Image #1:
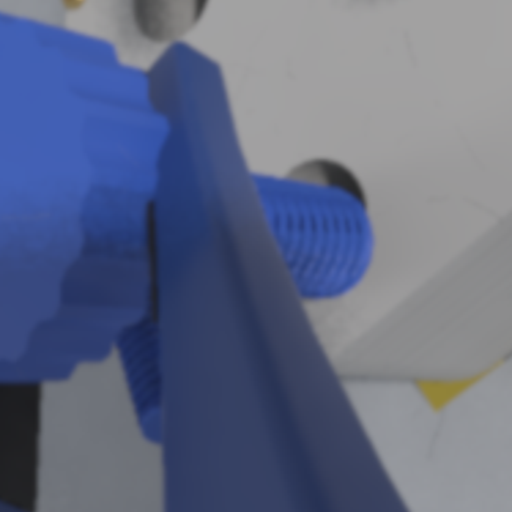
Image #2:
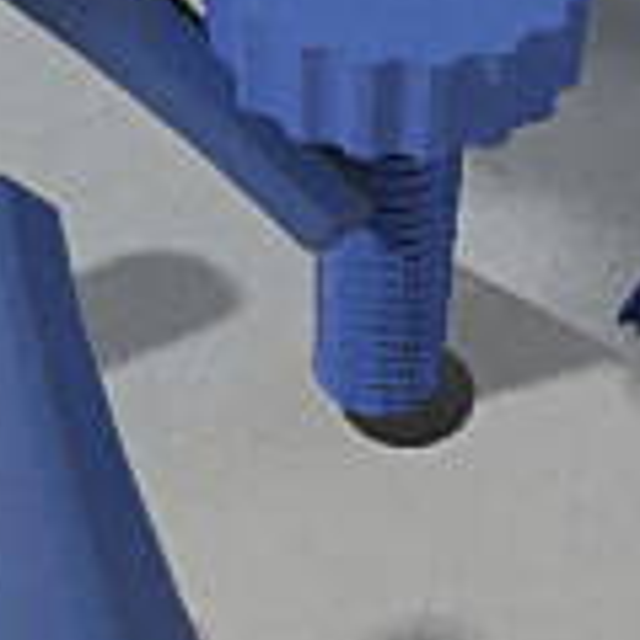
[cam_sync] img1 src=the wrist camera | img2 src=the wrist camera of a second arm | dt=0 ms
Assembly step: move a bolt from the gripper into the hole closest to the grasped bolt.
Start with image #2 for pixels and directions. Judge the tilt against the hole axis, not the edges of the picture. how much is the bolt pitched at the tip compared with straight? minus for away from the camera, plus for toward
+2°

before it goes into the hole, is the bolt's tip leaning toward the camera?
yes

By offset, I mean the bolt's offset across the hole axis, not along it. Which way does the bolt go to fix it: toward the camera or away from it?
Toward the camera, 2.9 mm.

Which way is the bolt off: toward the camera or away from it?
Away from the camera, 2.9 mm.

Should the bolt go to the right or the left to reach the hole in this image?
The right

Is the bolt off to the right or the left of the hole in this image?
The left
